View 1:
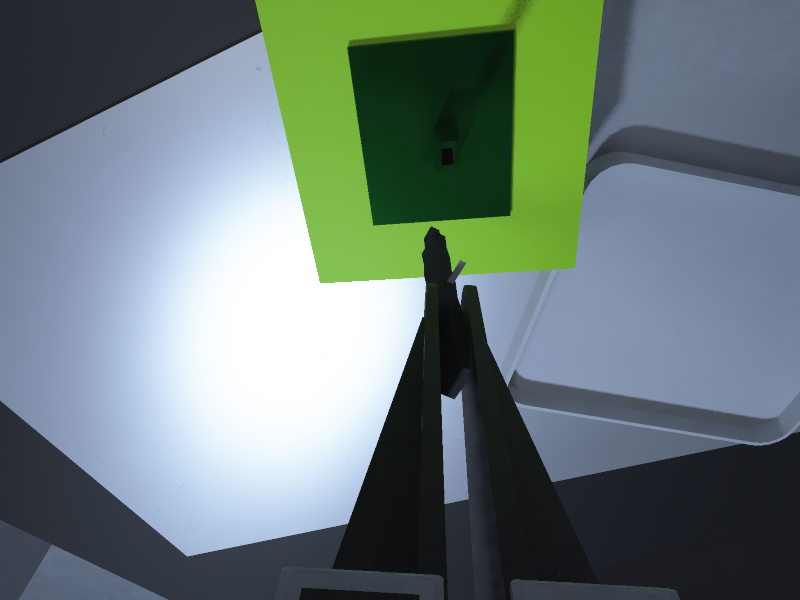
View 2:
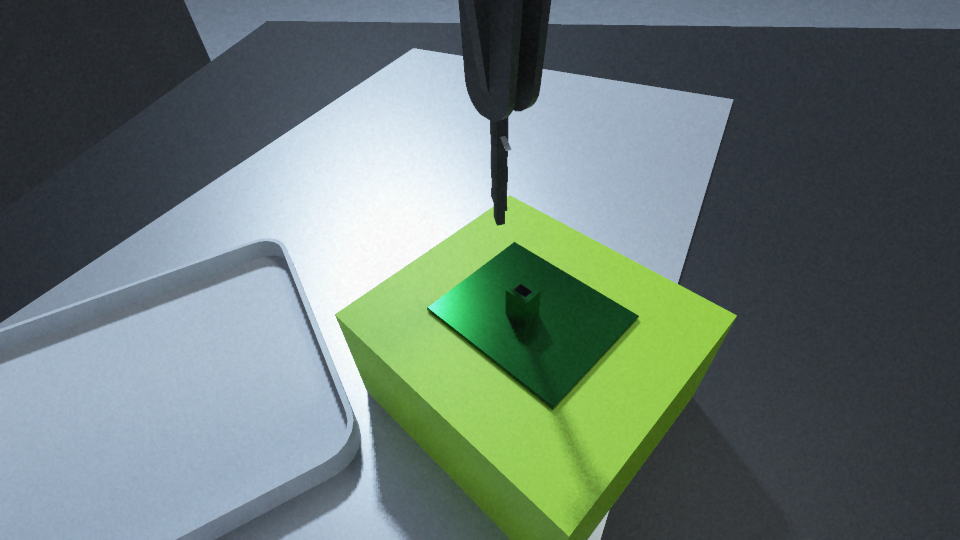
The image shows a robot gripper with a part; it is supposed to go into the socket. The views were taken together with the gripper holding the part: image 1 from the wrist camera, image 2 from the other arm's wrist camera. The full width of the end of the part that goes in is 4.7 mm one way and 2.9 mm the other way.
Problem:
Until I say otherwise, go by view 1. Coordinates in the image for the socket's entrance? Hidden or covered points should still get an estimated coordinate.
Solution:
(447, 156)

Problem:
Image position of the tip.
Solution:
(431, 234)

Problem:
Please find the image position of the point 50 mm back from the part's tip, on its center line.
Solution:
(446, 322)

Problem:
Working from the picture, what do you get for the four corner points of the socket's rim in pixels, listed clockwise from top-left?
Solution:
(441, 149), (452, 148), (453, 164), (442, 165)

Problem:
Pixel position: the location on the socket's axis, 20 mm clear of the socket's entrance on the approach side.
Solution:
(449, 182)

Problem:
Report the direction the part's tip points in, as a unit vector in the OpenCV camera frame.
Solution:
[-0.02, -0.51, 0.86]

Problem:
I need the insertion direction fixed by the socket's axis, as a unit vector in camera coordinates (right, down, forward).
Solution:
[0.05, -0.58, 0.81]

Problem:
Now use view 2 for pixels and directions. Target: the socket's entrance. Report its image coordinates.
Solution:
(523, 290)

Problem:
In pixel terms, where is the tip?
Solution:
(499, 220)

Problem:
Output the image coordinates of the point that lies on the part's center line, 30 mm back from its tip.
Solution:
(499, 150)

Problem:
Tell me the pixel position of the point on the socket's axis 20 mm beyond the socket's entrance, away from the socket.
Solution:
(524, 249)

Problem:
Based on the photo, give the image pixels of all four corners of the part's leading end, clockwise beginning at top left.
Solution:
(493, 216), (501, 215), (504, 224), (496, 226)

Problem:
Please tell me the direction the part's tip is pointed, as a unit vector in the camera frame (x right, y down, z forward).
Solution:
[0.03, 0.62, 0.79]

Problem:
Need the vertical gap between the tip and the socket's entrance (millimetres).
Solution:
18.8 mm

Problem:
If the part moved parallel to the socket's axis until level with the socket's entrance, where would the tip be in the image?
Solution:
(499, 259)

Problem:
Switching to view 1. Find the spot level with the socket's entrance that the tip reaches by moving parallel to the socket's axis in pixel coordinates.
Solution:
(431, 207)

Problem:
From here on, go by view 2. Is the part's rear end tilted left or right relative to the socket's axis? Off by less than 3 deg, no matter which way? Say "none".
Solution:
none

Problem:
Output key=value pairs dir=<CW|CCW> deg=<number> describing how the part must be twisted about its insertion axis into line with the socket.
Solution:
dir=CCW deg=33

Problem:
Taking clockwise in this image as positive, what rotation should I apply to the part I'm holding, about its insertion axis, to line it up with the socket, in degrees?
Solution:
-33°

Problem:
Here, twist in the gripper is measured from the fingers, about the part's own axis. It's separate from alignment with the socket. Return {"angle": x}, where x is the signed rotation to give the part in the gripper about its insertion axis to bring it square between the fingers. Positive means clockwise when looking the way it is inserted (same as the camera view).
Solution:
{"angle": -25}

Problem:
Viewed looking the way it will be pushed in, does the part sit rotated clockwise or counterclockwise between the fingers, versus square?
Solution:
clockwise

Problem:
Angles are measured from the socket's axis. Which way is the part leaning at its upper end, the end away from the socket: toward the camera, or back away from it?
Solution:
Toward the camera

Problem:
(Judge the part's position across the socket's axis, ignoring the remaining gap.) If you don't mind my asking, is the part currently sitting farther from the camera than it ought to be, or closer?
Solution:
farther

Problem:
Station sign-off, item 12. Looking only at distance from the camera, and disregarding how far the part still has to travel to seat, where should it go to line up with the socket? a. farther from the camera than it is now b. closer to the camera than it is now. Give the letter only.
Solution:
b

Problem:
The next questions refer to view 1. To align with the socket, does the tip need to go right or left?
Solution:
right
